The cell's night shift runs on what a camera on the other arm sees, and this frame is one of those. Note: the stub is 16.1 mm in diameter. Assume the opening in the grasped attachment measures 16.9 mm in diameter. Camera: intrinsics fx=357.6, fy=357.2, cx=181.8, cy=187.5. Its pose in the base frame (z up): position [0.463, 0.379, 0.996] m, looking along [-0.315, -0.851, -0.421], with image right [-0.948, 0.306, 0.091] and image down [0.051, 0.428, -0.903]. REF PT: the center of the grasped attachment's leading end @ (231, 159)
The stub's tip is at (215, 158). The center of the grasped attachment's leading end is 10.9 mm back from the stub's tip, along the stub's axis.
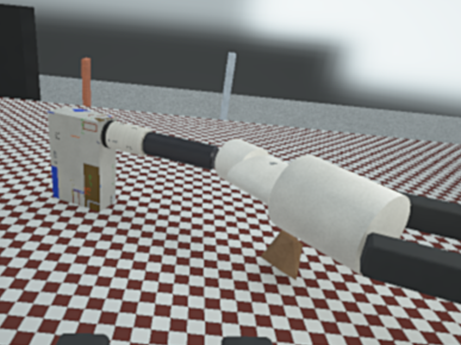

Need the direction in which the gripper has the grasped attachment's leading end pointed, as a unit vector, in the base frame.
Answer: [0.28, -0.96, 0.00]
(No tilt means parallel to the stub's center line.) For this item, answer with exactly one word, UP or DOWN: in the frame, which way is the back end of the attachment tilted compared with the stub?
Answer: DOWN
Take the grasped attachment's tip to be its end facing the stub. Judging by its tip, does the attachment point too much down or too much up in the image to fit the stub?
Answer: up
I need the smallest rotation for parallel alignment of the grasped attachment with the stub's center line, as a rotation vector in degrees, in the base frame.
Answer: [0, 0, 33]
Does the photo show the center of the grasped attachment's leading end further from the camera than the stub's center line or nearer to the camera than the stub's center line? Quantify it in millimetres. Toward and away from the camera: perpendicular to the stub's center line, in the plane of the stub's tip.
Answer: Hard to tell from this view: somewhere between 13 mm nearer and 0 mm. A closer look or another angle would help.
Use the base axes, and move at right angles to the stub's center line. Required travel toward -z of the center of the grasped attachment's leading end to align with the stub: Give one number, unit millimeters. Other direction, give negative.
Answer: +3
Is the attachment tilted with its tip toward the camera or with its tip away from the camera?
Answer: It's tilted 31° with its tip away from the camera.
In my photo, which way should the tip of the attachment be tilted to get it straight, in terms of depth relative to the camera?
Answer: Toward the camera
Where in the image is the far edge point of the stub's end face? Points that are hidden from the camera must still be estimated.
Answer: (218, 159)
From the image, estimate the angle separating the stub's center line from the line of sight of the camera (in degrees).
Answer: 75°
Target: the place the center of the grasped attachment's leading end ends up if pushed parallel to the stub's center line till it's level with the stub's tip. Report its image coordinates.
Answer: (214, 155)
